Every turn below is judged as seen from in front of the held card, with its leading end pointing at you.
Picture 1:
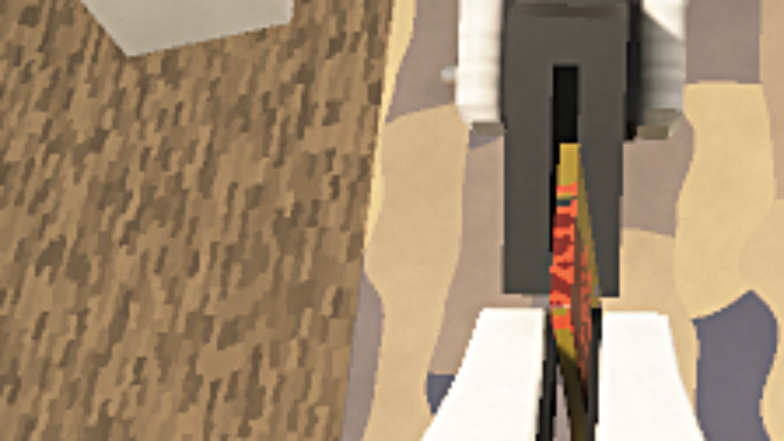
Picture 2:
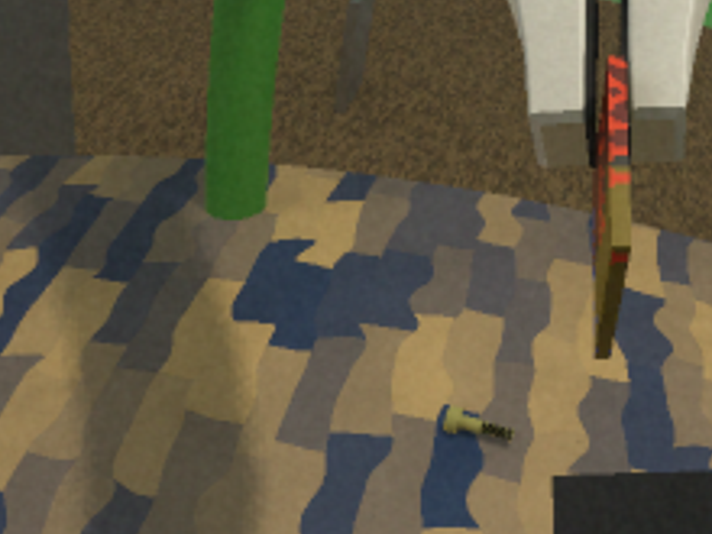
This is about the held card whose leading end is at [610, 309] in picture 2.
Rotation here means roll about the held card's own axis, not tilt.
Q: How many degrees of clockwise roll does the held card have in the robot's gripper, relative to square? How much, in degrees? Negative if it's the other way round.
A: 8
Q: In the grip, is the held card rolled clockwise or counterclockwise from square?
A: Clockwise
